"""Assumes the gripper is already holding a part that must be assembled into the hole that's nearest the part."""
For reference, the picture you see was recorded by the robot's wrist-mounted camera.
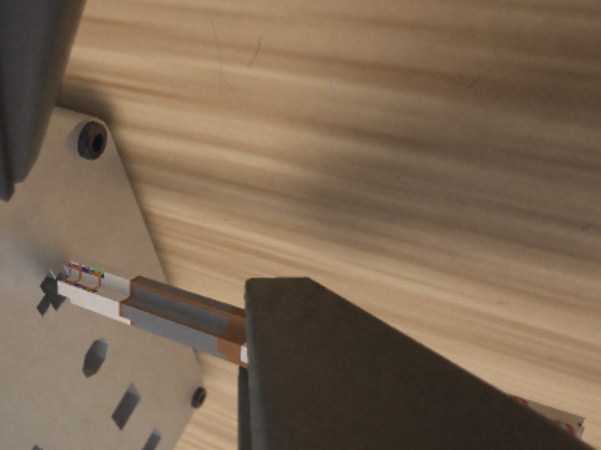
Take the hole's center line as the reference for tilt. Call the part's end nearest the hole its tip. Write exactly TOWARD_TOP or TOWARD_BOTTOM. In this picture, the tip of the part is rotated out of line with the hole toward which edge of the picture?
TOWARD_BOTTOM

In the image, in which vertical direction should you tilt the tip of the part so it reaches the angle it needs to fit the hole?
Up

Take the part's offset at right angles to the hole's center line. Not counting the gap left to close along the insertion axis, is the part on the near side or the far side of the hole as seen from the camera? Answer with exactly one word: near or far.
far

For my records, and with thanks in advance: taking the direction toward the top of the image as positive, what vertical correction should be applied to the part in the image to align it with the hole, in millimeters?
-4 mm

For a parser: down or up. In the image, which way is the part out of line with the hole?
up

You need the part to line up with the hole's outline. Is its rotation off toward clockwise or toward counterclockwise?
It's off toward clockwise.

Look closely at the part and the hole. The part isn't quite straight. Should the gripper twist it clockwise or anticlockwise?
anticlockwise

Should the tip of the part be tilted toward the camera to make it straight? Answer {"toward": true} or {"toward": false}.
{"toward": true}

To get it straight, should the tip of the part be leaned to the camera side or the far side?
Lean it 9° to the camera side.
